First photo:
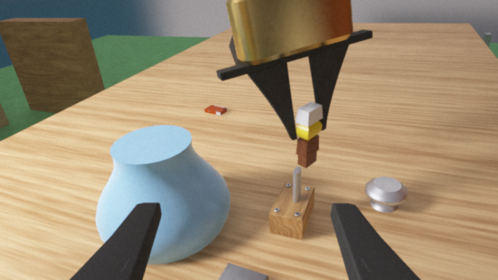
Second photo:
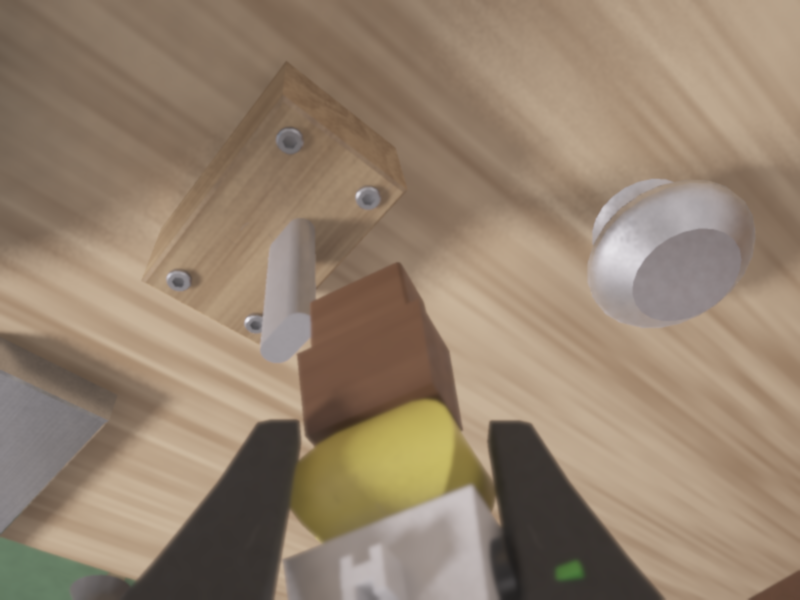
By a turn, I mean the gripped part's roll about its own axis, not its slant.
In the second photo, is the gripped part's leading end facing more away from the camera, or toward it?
Away

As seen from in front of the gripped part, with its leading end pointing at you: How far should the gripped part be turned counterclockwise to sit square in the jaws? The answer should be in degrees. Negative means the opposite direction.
26
